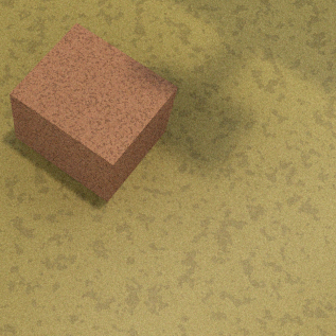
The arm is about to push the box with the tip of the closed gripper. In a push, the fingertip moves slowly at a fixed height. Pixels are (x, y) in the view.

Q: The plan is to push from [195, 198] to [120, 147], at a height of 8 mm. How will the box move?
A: It slides along with almost no turn.
